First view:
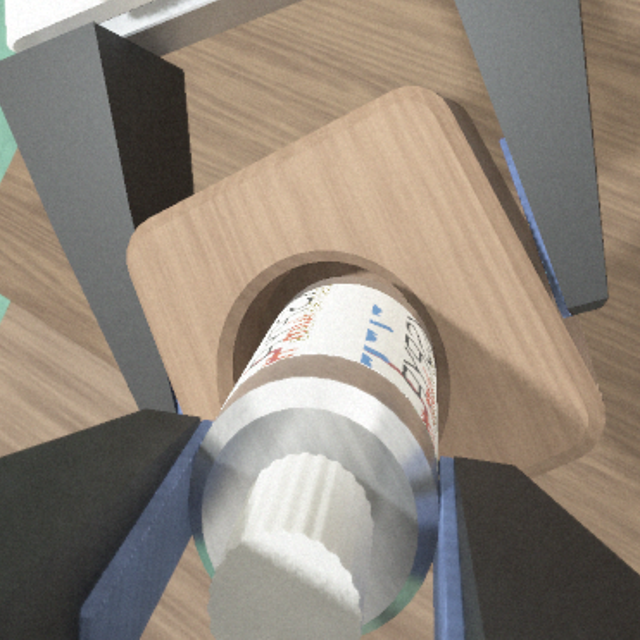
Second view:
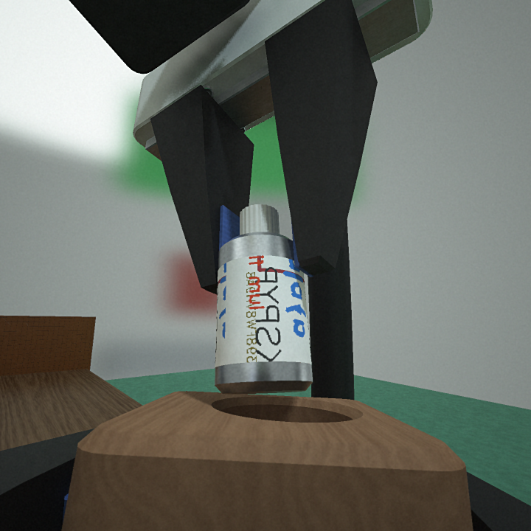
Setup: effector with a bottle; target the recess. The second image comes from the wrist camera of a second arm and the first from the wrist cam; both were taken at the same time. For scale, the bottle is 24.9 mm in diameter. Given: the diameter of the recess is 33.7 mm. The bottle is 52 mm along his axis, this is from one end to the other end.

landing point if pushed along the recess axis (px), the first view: x=356, y=350
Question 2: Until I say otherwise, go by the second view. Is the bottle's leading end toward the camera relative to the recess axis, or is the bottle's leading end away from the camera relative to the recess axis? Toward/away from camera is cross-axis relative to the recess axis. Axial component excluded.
toward
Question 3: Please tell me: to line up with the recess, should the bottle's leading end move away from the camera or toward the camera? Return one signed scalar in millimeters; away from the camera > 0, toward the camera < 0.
1.8
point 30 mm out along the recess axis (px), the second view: x=289, y=290
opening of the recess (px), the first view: x=328, y=375
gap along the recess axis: 3.3 mm
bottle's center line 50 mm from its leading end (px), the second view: x=259, y=222
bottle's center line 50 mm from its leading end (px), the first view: x=289, y=590
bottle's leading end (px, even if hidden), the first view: x=351, y=357
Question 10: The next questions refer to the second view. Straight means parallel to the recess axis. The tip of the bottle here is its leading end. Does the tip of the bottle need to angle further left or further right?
Further left
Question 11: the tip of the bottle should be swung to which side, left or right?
left
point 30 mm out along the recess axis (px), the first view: x=260, y=457
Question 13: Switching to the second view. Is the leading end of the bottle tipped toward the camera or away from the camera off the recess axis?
toward
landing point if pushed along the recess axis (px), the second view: x=263, y=406
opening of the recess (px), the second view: x=285, y=406
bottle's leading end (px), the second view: x=264, y=392
